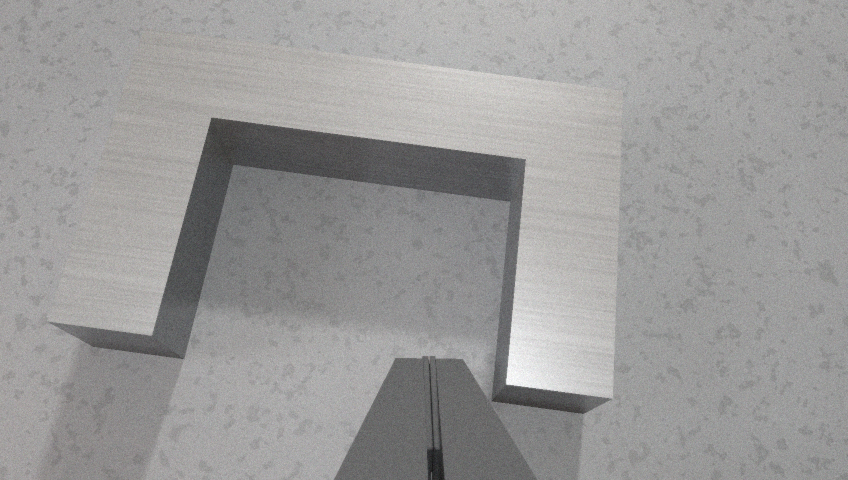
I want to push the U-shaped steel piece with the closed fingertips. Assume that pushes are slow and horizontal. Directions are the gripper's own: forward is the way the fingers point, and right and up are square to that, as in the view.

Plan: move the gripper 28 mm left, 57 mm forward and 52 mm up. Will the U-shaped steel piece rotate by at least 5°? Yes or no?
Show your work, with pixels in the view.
The push goes from [428, 372] to [318, 70].
In the view, it goes mostly up.
The center of mass is at [365, 185].
The push's line passes through the center of mass.
Pushing up, through the center of mass, slides it with almost no turn.
Answer: No

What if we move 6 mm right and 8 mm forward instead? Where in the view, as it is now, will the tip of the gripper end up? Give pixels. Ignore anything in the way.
[452, 350]

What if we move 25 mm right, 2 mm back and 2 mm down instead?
[543, 387]
